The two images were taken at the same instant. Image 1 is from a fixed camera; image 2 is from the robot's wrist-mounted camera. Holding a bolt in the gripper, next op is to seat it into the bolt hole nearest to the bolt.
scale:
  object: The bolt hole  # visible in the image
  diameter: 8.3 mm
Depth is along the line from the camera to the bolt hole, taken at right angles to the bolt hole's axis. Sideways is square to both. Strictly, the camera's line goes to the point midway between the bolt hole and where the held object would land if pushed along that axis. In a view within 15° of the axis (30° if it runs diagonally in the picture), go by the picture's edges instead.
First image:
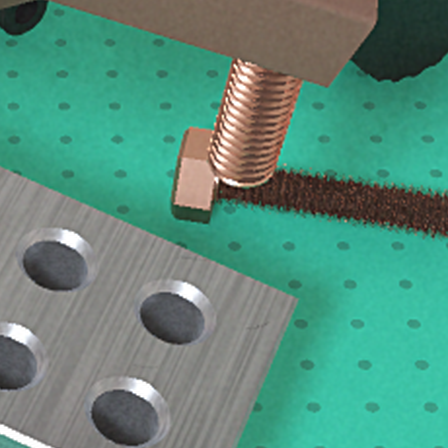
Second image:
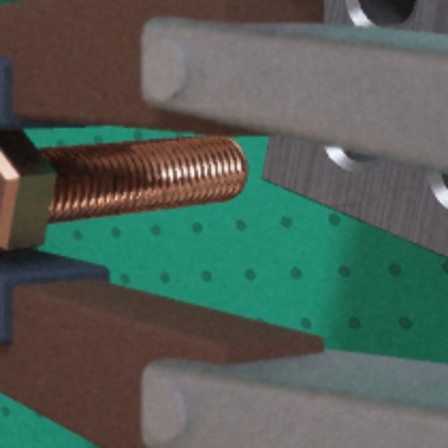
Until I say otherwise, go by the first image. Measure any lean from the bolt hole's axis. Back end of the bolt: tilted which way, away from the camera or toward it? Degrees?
Toward the camera, 5°
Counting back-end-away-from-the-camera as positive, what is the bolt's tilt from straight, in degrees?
-5 degrees
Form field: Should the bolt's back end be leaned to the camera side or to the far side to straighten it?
The back end should be leaned 5° to the far side.
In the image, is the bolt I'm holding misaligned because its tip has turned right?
Yes
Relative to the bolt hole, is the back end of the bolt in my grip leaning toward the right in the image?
No
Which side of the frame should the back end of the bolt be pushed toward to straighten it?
Right
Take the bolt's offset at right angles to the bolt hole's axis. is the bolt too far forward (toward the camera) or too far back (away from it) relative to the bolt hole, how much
too far back, 1.8 mm
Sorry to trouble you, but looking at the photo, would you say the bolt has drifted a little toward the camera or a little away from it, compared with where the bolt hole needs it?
away
